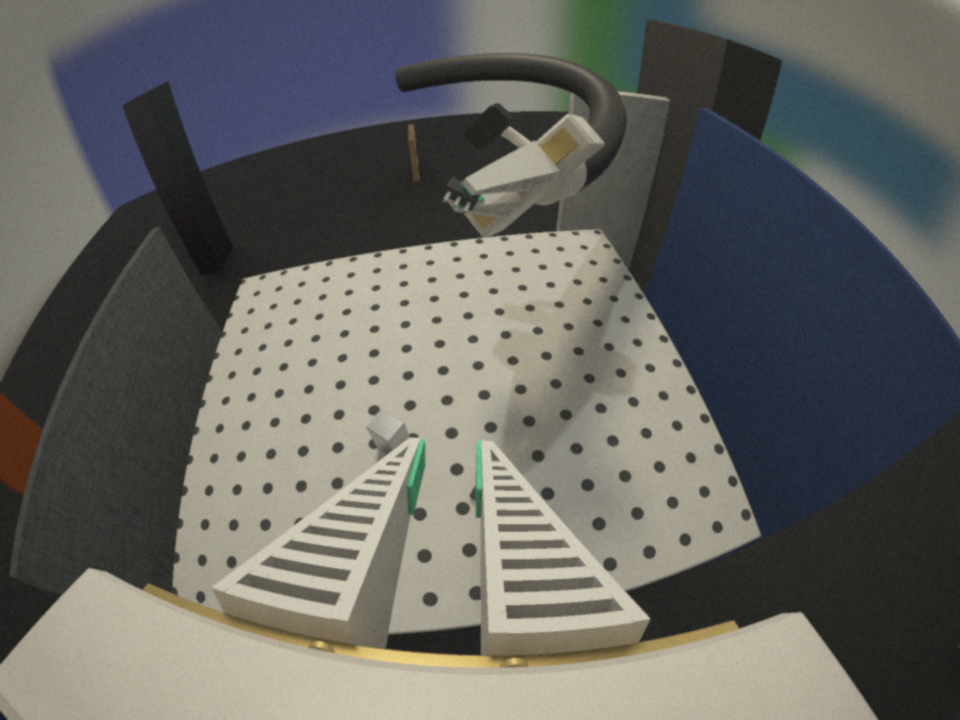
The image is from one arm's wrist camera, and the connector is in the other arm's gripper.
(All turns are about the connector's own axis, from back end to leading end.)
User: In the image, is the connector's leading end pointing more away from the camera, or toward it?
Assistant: toward

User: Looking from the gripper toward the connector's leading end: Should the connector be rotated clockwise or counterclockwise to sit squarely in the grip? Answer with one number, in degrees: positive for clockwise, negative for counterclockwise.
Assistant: -11

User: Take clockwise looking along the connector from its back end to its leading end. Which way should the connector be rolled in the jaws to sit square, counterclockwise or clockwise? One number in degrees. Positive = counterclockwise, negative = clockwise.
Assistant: +11

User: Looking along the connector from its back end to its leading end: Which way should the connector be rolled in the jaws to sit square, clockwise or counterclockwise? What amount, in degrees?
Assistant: counterclockwise, 11°
